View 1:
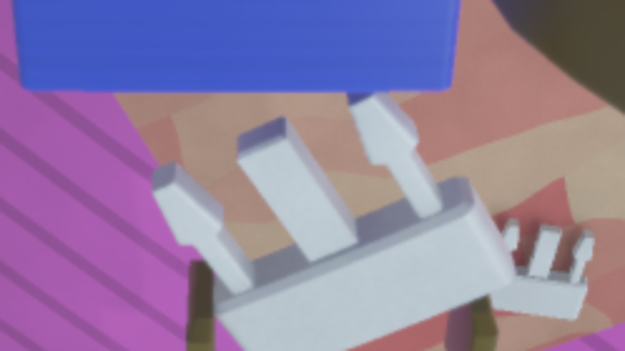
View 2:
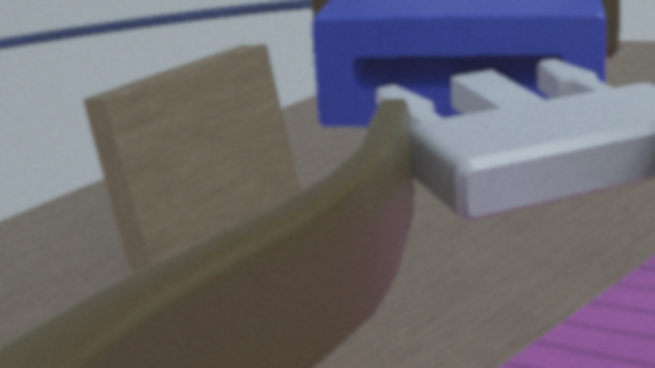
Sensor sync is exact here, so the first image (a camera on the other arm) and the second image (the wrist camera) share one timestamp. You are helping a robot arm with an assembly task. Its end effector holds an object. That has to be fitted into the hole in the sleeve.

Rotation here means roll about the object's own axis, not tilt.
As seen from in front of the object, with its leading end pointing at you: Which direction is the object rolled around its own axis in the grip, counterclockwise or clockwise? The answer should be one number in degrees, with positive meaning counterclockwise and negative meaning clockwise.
0

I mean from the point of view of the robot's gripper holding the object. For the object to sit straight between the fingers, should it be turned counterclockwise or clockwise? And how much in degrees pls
0 degrees
